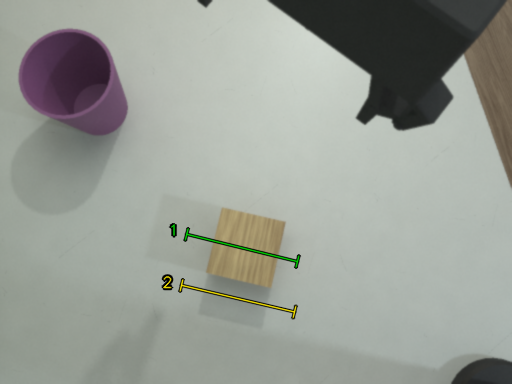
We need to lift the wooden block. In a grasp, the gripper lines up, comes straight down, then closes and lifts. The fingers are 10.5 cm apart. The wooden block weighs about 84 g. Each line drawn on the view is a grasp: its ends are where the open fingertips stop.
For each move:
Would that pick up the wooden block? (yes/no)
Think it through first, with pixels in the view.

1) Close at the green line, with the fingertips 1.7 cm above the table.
Open fingertips: [186, 234] and [297, 261]
Way in: clear.
The fingers overlap it by 2.4 cm from their tips.
Width at the pads: 5.7 cm
Once gripped, the pads press on it head-on.
Weight: about 84 g
Center of mass: [246, 248], 0.0 cm horizontally from the middle of where it's gripped
The pads can hold that.
Answer: yes
